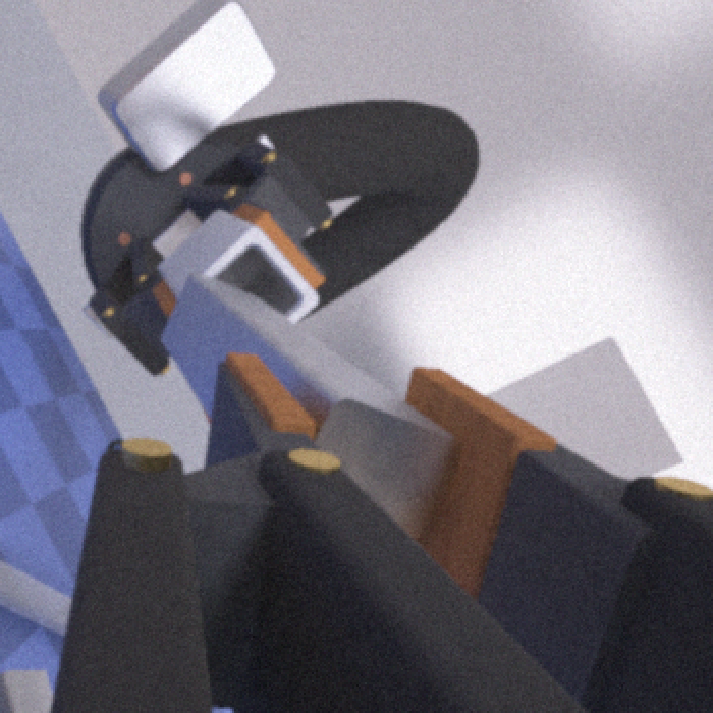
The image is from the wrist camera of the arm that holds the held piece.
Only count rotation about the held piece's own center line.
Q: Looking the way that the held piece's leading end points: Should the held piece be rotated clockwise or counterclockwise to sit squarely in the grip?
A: counterclockwise

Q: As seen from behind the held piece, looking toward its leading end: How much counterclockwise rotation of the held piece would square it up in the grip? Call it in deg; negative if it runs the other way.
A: 18

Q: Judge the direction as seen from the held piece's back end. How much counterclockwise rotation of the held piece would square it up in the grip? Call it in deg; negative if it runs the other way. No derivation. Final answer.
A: 18
